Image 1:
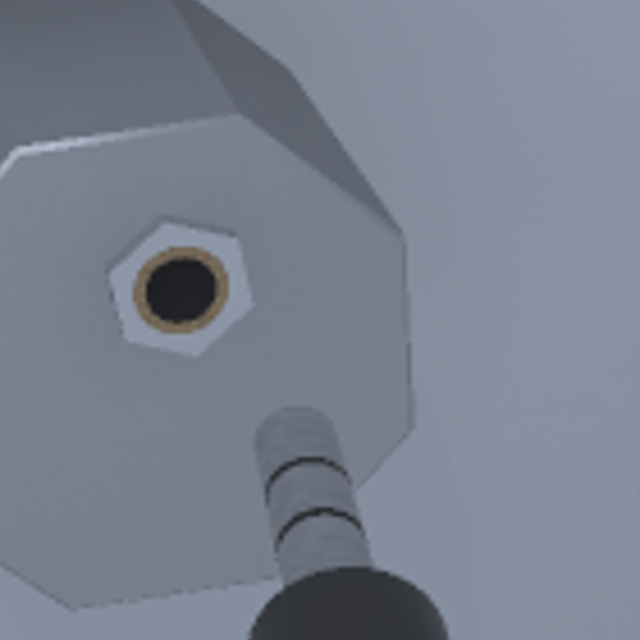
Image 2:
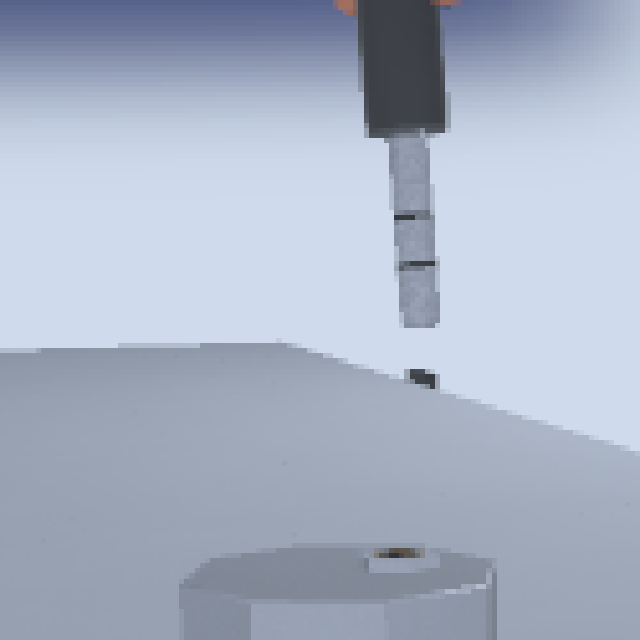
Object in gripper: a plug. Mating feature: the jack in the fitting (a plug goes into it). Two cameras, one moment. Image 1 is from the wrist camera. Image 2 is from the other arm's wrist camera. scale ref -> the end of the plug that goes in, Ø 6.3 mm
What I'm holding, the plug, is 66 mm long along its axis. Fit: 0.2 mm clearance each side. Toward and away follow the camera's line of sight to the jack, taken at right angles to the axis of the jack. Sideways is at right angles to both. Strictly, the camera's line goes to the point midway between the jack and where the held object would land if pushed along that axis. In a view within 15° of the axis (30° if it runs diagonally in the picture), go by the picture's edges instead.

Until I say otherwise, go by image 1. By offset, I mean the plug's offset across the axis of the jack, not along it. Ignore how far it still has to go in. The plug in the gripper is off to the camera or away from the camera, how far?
To the camera, 3 mm.

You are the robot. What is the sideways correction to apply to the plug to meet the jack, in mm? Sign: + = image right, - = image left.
-3 mm

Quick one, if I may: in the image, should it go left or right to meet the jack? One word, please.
left

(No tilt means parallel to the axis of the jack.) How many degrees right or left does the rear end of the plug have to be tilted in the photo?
6° right.

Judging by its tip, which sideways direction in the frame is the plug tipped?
Right
